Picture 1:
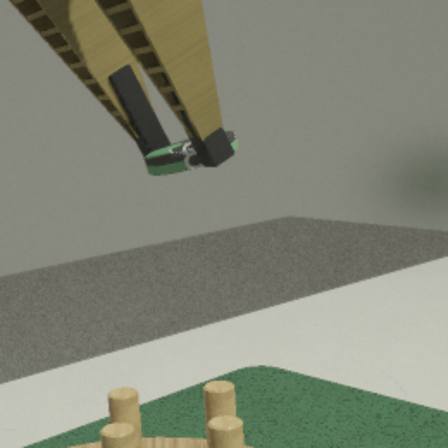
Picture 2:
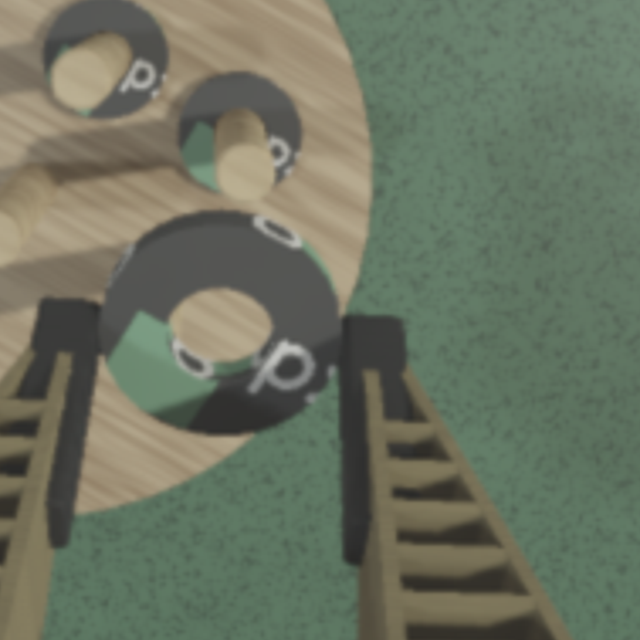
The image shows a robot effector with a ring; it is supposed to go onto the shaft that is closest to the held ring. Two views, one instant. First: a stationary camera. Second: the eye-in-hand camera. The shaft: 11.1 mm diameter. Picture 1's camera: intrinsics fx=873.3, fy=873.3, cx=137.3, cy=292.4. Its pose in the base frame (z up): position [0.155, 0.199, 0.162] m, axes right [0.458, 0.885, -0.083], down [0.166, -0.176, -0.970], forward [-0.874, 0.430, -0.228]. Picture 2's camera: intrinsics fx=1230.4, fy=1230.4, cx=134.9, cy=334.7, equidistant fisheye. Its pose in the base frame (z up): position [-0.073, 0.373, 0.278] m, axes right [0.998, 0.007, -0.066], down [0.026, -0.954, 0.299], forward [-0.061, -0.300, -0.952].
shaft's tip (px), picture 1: (225, 421)
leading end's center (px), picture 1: (193, 160)
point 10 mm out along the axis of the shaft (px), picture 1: (223, 391)
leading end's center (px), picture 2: (221, 316)
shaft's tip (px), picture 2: (244, 174)
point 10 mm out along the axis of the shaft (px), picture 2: (246, 183)
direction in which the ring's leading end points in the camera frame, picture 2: [0.09, -0.50, 0.86]
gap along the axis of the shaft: 82.3 mm
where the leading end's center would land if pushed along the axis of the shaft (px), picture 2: (220, 187)
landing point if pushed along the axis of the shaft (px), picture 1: (210, 419)
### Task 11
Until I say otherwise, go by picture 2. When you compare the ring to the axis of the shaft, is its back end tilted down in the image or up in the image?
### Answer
down
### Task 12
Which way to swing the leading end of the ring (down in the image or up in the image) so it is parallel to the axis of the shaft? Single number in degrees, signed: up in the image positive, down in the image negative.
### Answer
-12
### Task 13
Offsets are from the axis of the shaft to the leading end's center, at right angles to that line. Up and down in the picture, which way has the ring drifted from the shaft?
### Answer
Down
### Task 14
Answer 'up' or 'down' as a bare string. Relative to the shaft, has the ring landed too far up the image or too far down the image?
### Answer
down
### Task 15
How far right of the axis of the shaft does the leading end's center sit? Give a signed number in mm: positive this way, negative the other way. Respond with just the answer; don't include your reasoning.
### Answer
-4.4
